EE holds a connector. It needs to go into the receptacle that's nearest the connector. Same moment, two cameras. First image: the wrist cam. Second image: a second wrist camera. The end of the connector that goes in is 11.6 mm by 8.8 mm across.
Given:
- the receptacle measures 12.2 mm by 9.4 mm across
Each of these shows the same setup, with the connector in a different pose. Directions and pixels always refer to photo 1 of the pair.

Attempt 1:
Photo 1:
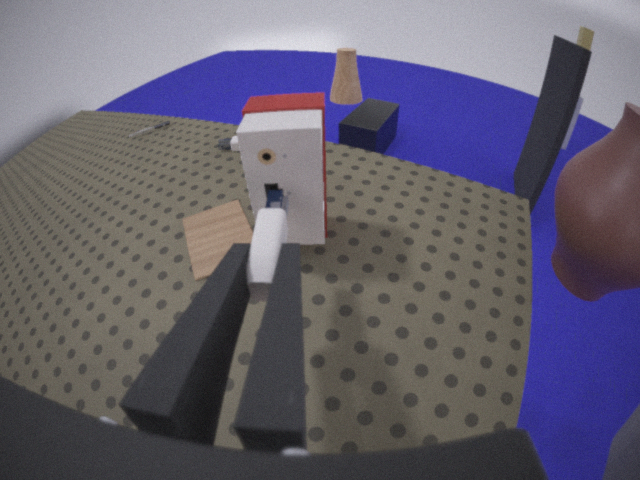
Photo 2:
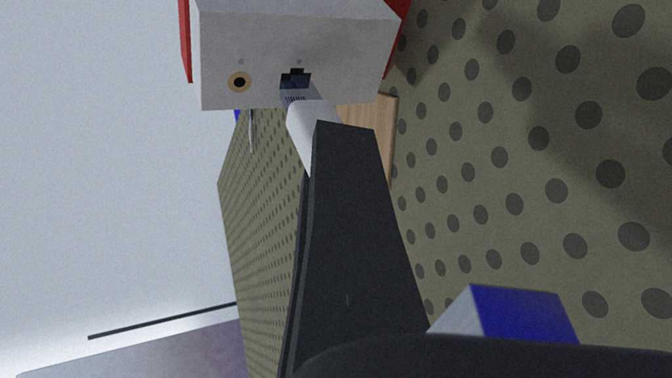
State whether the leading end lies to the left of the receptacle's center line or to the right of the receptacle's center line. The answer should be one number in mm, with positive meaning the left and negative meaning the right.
-3
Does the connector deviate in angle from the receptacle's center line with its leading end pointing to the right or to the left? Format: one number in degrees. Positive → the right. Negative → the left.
0
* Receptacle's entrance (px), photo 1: [272, 193]
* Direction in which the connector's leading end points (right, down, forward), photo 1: [-0.01, -0.71, 0.70]

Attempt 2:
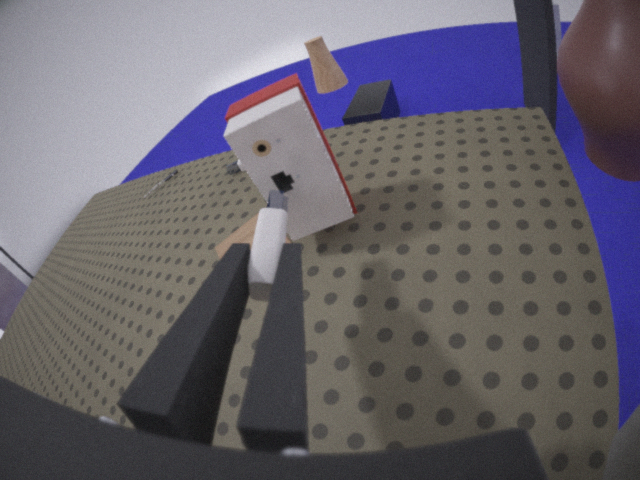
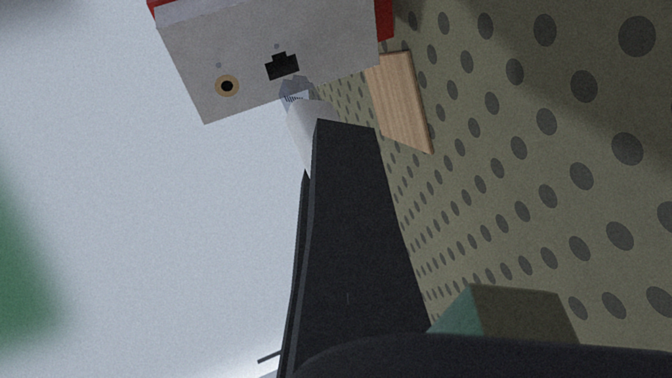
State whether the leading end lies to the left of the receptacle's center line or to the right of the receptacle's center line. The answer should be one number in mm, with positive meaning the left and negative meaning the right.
+3
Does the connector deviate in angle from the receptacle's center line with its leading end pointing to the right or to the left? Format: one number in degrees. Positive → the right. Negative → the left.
+8
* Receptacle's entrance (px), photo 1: [282, 182]
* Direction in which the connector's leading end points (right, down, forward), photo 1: [-0.01, -0.71, 0.70]

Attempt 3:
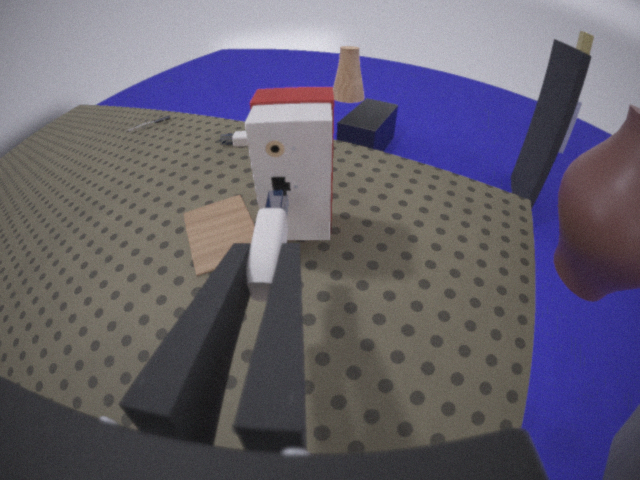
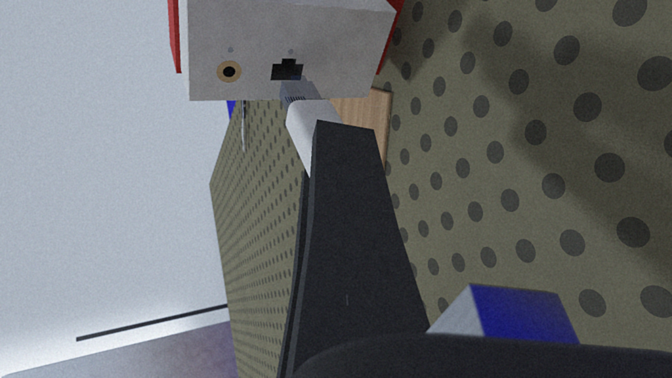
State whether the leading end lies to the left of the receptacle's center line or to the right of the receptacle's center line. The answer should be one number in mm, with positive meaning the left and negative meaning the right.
0
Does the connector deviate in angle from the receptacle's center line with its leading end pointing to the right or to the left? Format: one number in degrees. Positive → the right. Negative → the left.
0
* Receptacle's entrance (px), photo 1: [279, 186]
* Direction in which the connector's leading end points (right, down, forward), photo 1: [-0.01, -0.71, 0.70]

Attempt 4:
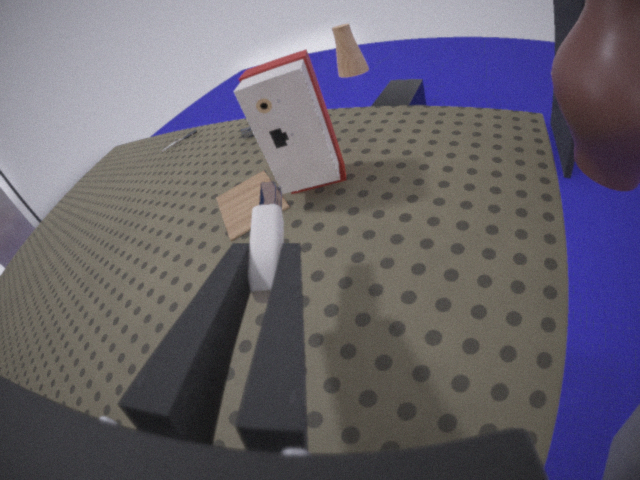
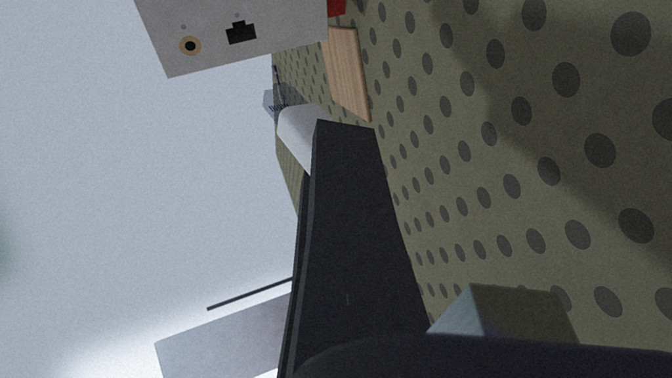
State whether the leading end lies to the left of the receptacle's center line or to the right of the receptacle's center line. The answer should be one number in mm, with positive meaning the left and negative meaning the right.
-2
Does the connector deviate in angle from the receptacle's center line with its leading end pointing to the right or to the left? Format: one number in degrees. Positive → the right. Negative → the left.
-6
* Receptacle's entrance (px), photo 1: [278, 138]
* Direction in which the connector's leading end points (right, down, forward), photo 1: [-0.07, -0.83, 0.56]

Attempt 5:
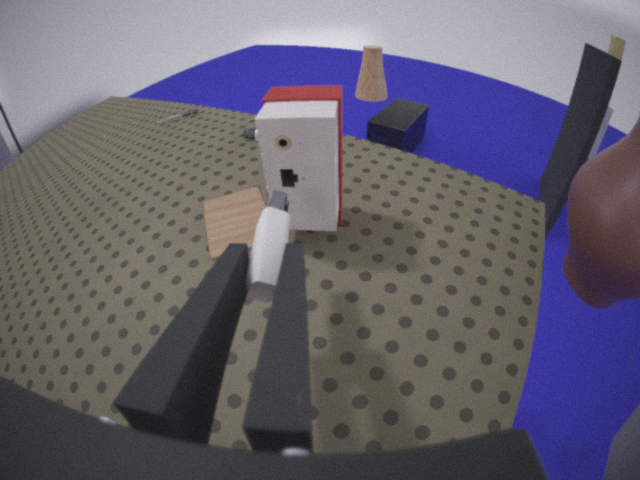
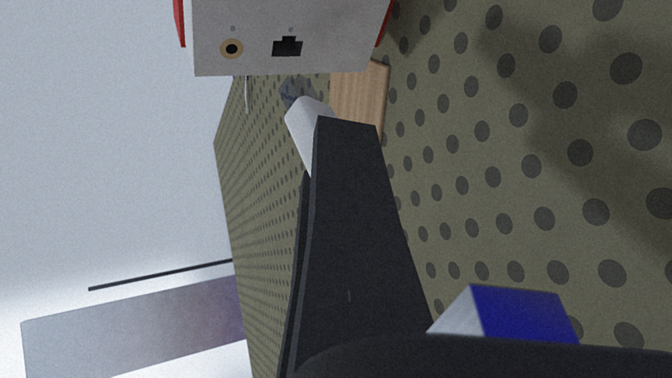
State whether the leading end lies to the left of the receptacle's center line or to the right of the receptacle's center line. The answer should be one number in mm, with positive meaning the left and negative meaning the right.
+2
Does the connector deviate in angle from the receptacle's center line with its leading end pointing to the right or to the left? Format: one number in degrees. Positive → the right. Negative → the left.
-5
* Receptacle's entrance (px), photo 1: [287, 178]
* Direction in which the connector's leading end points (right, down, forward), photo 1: [-0.01, -0.71, 0.70]

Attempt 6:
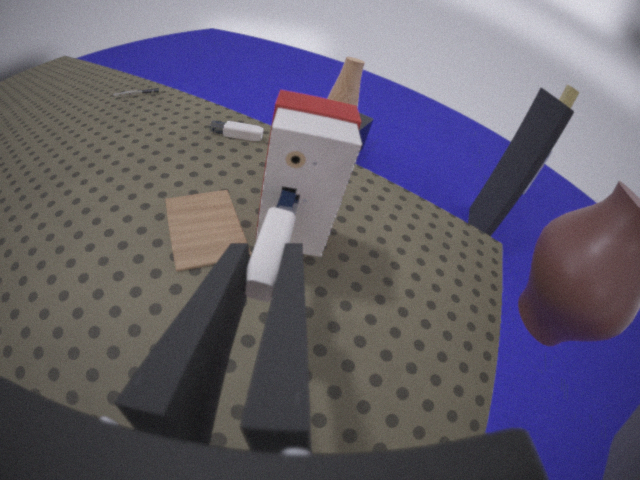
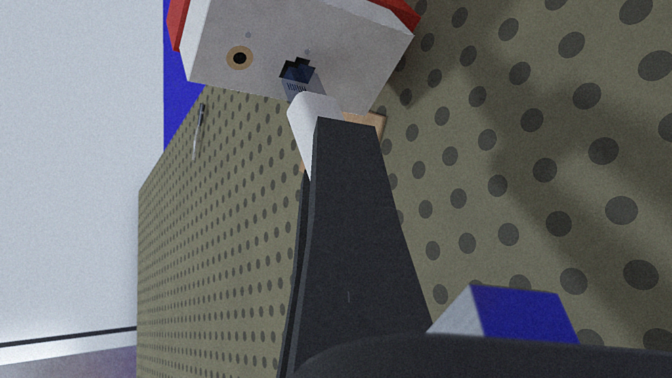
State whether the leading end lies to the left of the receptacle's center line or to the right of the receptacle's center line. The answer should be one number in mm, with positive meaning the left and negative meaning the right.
0
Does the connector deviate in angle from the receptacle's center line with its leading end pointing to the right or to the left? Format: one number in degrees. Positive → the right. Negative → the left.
+7
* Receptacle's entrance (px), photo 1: [287, 197]
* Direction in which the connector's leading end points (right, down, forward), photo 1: [0.12, -0.70, 0.71]
